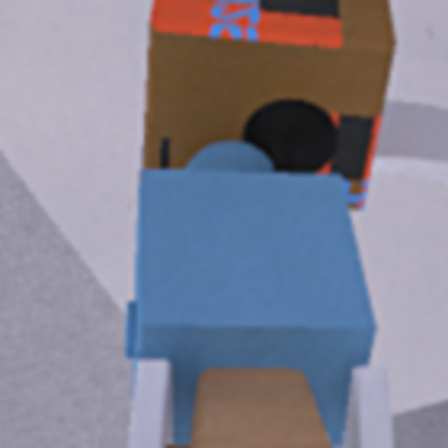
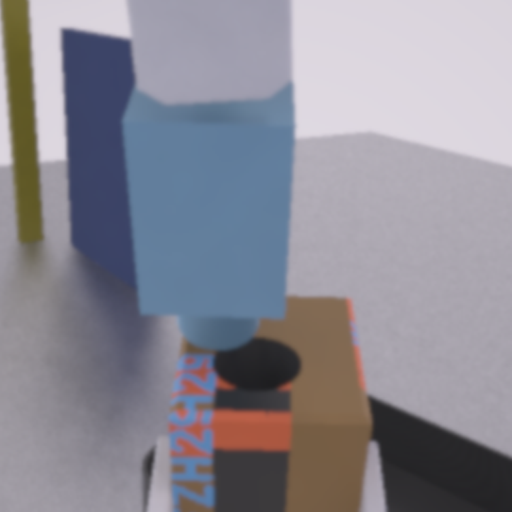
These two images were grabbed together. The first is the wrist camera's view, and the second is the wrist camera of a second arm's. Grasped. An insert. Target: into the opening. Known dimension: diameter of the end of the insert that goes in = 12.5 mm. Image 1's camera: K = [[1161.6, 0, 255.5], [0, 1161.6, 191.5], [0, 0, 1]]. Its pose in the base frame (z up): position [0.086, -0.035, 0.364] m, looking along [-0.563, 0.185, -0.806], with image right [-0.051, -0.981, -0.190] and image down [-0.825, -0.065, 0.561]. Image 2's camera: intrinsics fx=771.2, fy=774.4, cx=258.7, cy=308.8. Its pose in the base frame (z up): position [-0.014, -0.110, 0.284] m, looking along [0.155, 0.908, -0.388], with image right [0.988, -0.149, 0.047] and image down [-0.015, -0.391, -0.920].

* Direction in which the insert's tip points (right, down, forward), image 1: [-0.08, -0.61, 0.79]
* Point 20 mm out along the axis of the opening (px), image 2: (260, 242)
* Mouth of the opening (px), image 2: (257, 363)

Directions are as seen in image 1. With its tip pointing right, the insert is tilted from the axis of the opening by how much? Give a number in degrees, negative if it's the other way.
-5.5

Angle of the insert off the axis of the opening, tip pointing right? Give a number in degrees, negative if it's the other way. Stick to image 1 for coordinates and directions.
-5.5
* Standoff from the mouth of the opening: 1.4 mm
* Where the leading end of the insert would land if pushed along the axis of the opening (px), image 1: (229, 171)
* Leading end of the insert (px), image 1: (228, 176)

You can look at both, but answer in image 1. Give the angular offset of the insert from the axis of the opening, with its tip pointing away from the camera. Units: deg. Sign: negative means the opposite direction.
-0.4
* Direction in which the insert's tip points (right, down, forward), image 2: [-0.02, 0.78, 0.62]

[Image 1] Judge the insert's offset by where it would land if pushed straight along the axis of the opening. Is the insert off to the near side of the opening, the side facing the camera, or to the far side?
far

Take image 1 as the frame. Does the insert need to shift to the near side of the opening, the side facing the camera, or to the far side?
near
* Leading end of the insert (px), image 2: (218, 324)
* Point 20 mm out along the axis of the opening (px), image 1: (291, 233)
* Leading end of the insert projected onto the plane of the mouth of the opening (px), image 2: (218, 331)
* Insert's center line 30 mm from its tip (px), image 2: (216, 146)
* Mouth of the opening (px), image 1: (290, 139)

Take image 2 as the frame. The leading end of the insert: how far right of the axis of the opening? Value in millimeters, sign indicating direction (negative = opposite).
-5.9

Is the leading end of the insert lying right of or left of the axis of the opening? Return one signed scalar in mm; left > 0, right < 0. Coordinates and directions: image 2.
5.9
